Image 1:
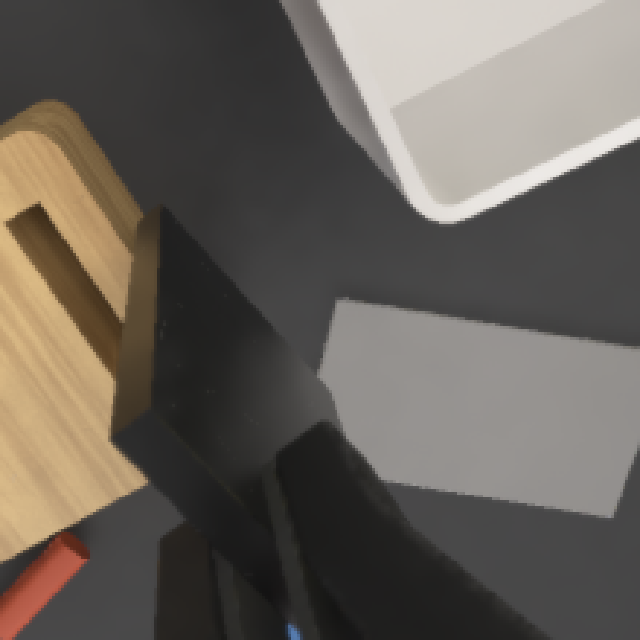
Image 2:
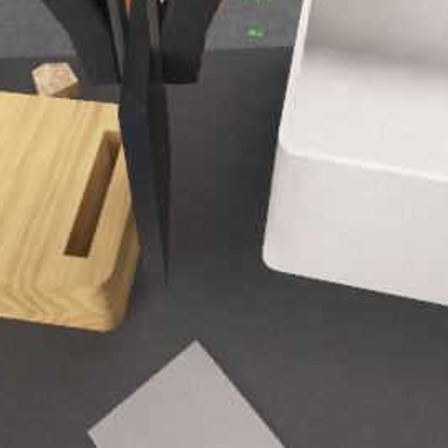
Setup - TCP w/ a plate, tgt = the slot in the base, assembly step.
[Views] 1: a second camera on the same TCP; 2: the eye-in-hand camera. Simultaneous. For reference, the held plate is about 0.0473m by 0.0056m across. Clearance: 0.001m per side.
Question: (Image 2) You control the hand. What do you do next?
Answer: Twist the plate 9 degrees clockwise, as seen from its rear end. Shift the plate 18.1 mm to the left and 18.1 mm away from the viewer. Then slide it straight in.
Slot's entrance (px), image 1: [97, 321]
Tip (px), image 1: [235, 308]
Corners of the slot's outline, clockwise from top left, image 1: [3, 223], [38, 200], [185, 414], [151, 433]
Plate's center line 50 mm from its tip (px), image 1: [258, 445]
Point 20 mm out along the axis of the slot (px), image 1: [88, 366]
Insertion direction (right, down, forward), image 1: [0.03, -0.32, 0.95]
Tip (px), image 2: [160, 219]
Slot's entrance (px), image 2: [96, 188]
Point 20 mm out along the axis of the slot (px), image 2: [88, 152]
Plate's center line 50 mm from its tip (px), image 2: [148, 115]
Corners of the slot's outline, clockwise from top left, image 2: [104, 129], [125, 132], [87, 258], [62, 255]
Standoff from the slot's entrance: 3.1 mm
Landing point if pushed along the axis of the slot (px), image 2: [160, 224]
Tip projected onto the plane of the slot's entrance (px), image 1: [234, 302]

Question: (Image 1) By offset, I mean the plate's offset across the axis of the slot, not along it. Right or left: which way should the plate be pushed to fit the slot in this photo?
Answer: It should be pushed to the left.

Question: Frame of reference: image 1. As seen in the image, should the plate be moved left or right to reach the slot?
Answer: Left
